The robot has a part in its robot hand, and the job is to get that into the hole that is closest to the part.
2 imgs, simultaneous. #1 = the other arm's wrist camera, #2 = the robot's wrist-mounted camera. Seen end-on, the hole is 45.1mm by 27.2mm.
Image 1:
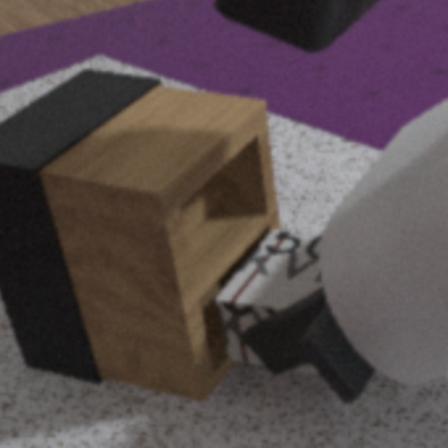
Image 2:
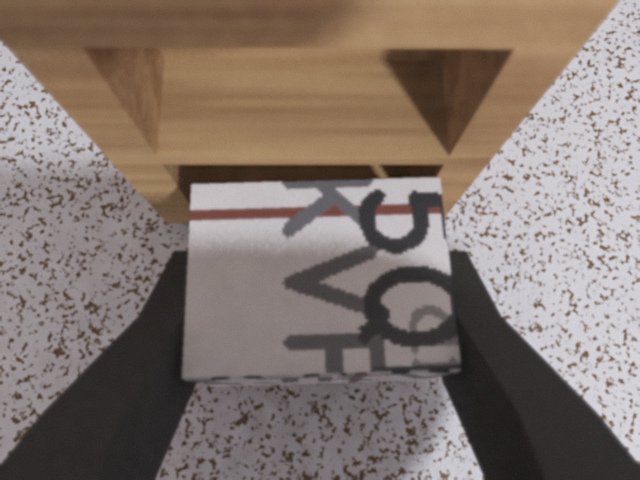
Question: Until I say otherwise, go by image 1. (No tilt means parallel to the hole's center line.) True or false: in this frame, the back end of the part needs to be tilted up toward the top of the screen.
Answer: False

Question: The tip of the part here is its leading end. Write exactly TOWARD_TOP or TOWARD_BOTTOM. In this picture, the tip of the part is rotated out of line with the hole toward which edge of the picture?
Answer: TOWARD_BOTTOM

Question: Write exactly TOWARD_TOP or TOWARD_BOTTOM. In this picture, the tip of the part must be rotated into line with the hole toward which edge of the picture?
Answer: TOWARD_TOP

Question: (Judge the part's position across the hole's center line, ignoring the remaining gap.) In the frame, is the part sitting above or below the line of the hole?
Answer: Above

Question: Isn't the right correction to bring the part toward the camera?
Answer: Yes

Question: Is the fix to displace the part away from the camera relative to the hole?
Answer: No

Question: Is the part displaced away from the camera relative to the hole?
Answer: Yes
